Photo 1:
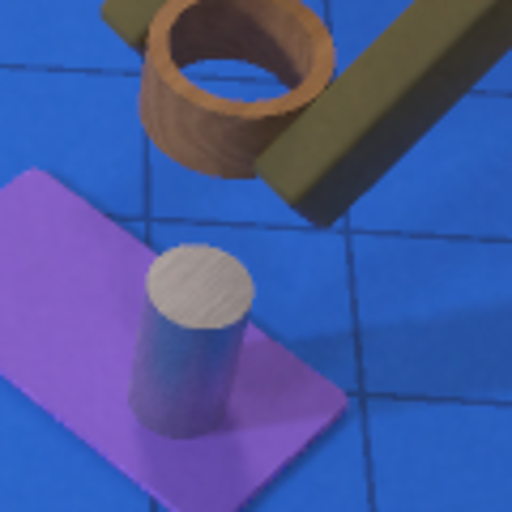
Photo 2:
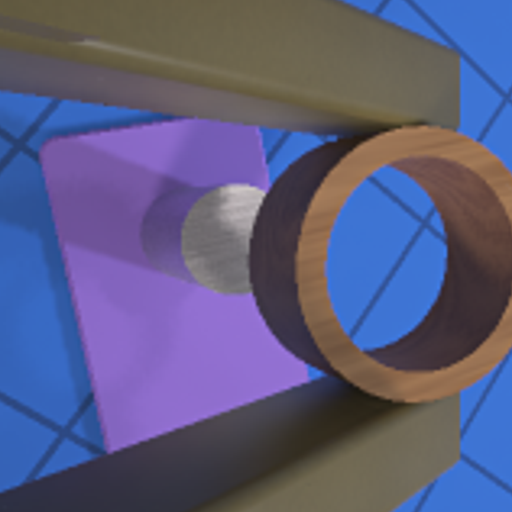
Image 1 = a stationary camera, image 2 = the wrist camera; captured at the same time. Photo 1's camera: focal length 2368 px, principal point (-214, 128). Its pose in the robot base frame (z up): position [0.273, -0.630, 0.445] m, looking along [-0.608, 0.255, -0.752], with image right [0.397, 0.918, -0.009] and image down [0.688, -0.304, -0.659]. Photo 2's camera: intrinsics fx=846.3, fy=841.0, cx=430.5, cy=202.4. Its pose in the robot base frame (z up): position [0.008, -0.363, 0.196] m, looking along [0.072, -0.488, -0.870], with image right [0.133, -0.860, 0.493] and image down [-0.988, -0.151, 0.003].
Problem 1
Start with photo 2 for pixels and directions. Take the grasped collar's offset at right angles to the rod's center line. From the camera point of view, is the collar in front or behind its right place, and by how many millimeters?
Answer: Behind, 1.8 mm

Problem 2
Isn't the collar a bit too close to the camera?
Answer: No
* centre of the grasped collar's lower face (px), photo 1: (228, 111)
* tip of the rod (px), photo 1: (199, 286)
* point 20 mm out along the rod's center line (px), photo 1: (210, 231)
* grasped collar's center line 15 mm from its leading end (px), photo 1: (238, 62)
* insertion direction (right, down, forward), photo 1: [0.01, 0.66, 0.75]
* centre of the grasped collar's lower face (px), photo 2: (365, 255)
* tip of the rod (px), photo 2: (237, 239)
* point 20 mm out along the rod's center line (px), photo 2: (267, 244)
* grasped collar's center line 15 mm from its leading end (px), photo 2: (411, 261)
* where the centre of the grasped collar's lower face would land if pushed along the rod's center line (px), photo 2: (245, 239)
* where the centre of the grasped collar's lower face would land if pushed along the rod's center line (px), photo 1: (193, 289)
